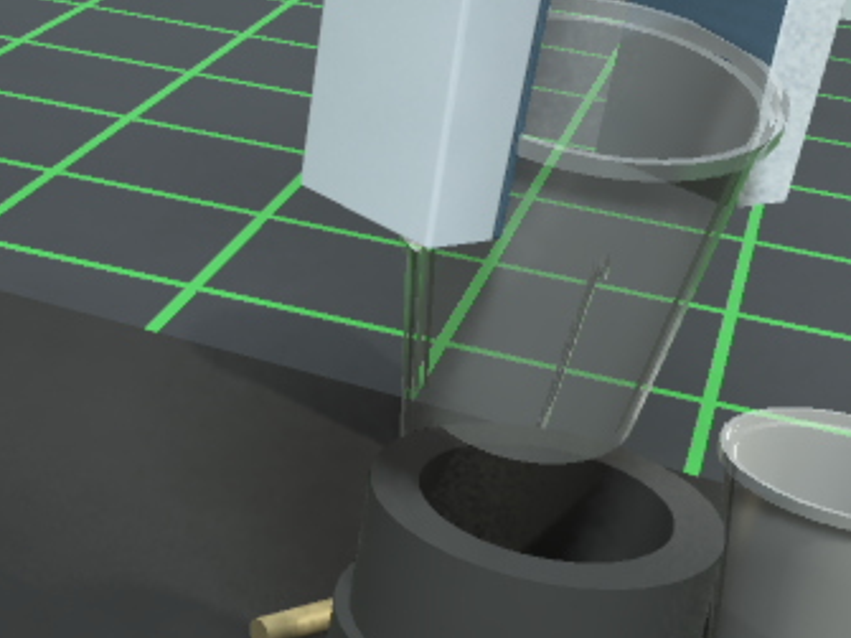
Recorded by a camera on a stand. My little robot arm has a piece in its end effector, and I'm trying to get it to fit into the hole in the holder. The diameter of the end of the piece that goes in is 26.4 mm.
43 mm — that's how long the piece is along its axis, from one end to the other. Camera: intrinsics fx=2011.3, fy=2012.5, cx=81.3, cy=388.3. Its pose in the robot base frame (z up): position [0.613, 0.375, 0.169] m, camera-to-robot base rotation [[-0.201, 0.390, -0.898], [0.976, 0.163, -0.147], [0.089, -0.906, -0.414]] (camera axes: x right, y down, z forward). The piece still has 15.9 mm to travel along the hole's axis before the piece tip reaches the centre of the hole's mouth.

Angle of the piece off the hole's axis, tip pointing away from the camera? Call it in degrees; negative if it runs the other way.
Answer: 11

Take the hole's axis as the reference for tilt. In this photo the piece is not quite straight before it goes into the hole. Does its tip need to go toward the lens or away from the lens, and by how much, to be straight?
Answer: Toward the lens, 11°

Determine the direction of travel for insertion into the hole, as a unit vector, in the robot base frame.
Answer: [0.00, 0.00, -1.00]

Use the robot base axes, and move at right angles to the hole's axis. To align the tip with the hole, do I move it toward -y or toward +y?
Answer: +y

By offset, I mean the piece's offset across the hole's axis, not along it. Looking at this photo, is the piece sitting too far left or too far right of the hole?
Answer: It's sitting too far left.

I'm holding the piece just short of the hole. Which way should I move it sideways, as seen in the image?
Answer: Right.

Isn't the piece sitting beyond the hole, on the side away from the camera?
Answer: No

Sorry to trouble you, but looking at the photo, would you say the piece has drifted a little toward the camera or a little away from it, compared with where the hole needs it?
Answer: toward
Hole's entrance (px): (545, 499)
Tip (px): (523, 395)
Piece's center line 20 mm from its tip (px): (557, 255)
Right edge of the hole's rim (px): (674, 526)
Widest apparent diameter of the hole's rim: 260 px
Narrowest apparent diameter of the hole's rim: 109 px
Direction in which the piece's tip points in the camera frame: [-0.07, 0.81, 0.59]
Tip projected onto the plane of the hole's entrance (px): (500, 512)
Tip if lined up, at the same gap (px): (569, 384)
